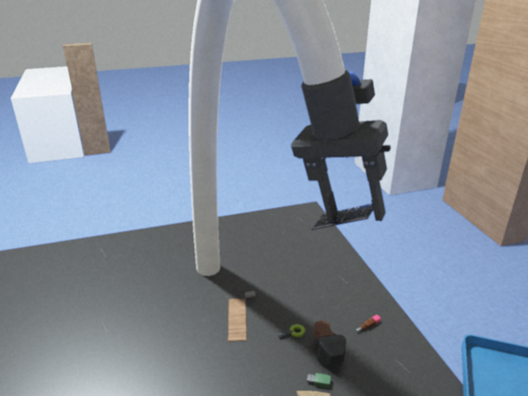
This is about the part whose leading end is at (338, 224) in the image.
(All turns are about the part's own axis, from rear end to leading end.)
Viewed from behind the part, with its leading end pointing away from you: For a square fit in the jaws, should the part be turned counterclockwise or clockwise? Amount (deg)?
Counterclockwise, 17°
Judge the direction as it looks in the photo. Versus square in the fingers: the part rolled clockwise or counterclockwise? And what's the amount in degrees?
Counterclockwise, 17°
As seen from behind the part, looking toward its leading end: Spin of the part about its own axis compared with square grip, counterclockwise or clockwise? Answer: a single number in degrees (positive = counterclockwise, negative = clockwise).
-17
